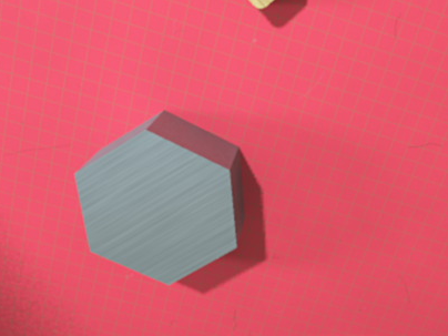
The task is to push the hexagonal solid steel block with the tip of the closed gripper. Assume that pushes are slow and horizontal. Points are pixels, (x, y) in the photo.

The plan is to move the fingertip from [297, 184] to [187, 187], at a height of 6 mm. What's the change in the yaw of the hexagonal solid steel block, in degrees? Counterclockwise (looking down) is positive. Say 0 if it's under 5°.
0
